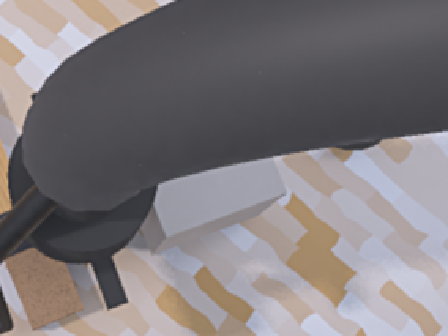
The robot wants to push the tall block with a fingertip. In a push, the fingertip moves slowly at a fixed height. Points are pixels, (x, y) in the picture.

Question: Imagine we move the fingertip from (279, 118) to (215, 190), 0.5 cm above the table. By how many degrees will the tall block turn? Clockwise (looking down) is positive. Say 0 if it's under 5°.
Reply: 0
